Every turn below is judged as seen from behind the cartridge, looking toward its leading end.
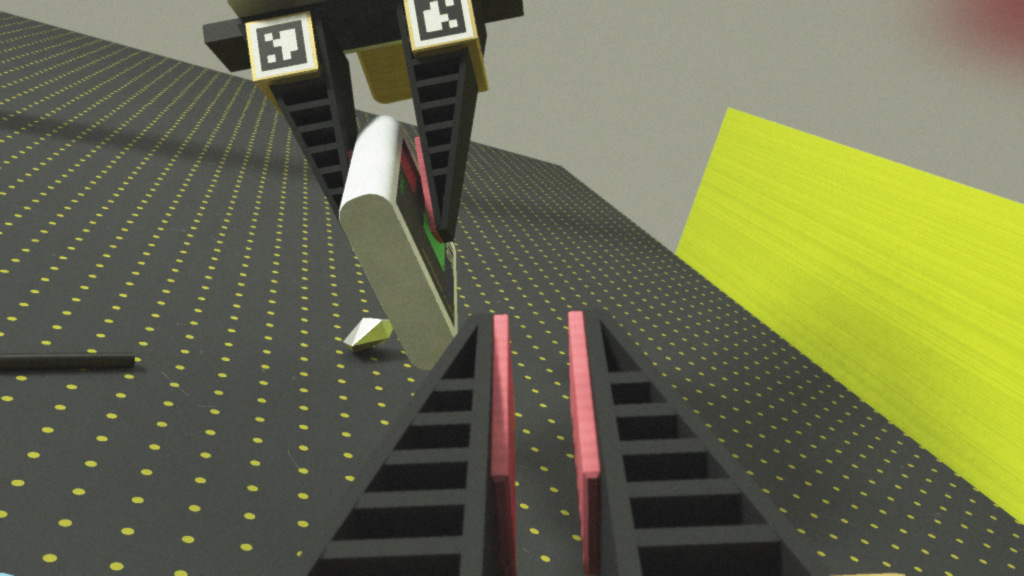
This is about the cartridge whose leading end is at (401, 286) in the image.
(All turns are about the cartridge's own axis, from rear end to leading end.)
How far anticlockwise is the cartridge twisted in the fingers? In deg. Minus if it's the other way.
-10

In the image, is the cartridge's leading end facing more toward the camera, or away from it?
toward
